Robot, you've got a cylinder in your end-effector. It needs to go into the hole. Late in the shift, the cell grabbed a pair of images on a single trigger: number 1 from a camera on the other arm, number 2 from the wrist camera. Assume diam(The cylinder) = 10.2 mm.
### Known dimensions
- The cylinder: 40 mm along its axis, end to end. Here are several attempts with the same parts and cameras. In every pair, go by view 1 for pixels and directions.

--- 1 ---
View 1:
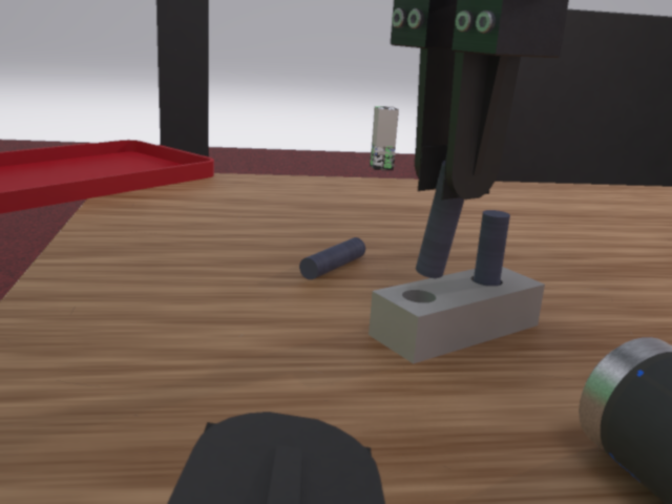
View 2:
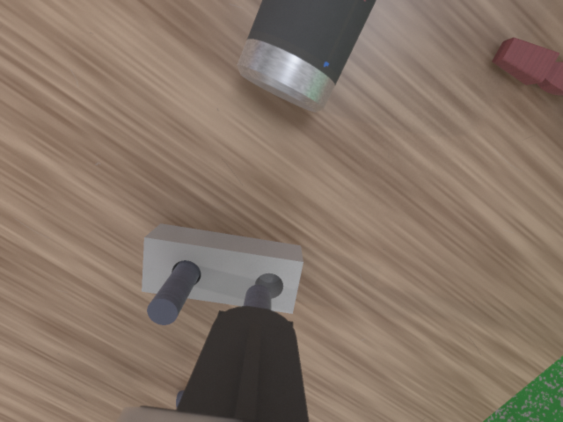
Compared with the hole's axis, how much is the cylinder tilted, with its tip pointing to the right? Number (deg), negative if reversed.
-8

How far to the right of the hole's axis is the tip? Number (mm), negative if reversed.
+2.6

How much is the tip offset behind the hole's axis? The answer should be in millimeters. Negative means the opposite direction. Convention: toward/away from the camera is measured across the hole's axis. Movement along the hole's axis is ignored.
+2.9

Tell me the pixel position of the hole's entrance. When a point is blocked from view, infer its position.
[419, 296]

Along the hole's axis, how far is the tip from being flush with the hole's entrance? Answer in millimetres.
8.9 mm

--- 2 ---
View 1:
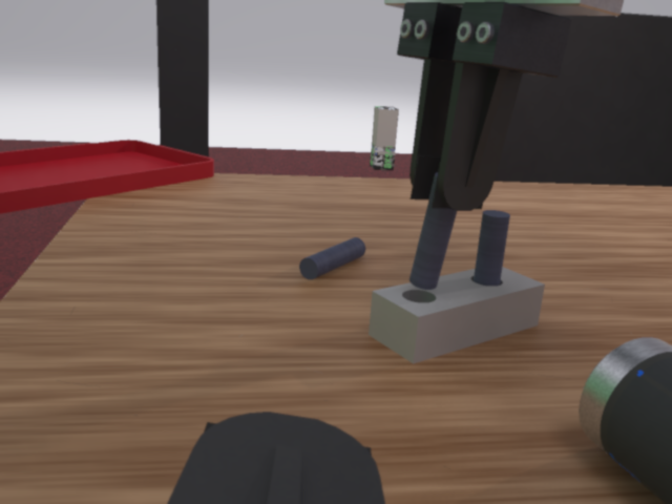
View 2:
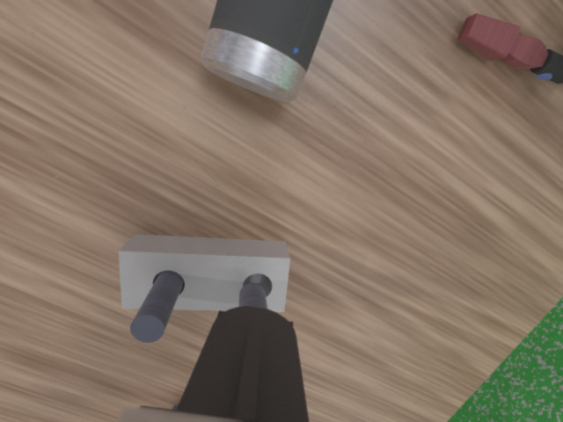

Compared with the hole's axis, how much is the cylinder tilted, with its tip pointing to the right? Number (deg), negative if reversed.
-7

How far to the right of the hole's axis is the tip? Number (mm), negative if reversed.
+0.9

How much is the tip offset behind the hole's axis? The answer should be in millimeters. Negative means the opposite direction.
+2.1

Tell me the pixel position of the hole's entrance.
[419, 296]

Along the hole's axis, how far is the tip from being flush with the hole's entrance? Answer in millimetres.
4.6 mm

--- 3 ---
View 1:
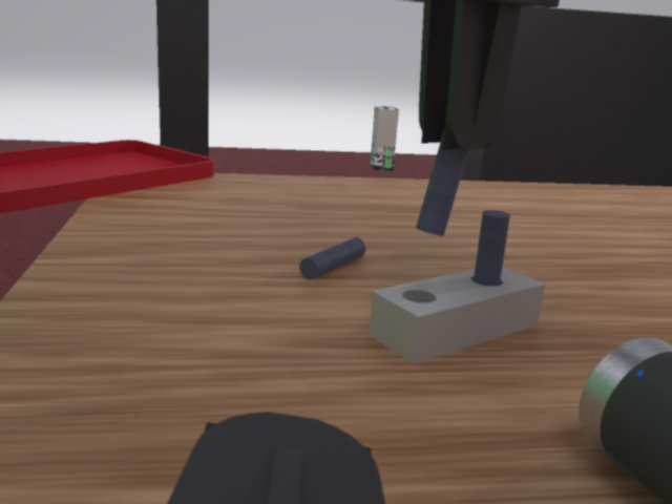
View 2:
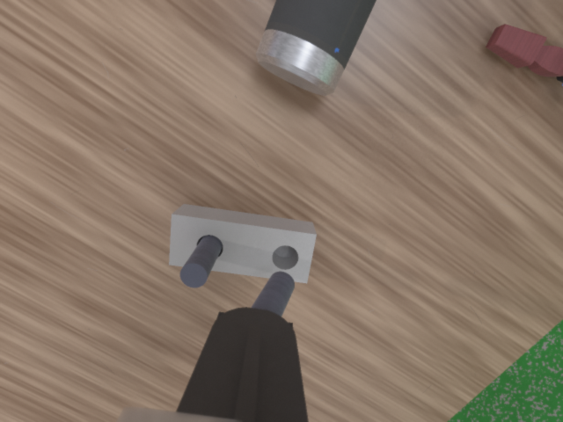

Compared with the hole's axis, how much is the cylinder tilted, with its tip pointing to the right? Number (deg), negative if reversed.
-10

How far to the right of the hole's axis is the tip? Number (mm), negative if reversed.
+1.2

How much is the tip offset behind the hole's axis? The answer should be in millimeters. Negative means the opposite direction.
+1.1

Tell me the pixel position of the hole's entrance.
[419, 296]

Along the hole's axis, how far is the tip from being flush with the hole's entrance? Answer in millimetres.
23.8 mm

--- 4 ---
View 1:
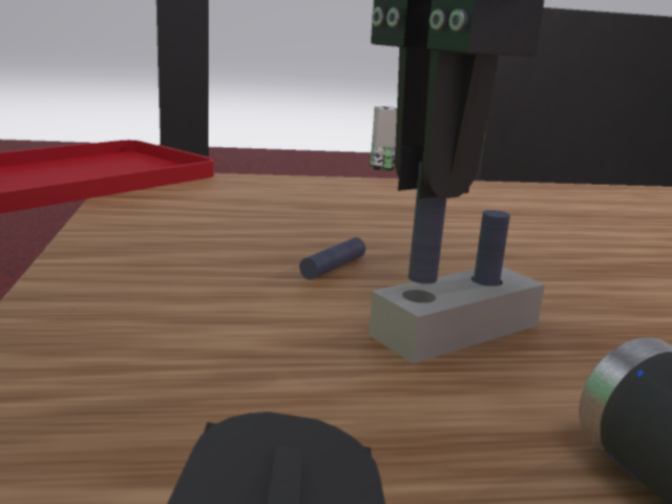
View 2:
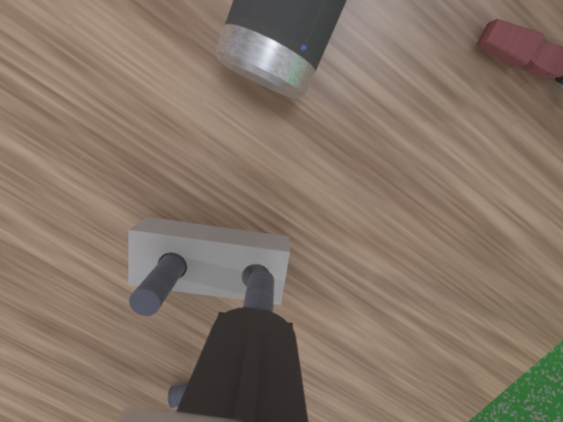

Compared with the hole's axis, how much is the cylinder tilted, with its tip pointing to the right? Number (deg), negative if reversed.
0

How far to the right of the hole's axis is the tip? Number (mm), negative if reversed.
+0.5

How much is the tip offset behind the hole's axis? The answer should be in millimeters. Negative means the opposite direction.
-3.9

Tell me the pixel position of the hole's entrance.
[419, 296]

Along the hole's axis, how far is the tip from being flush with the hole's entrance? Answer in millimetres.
8.3 mm
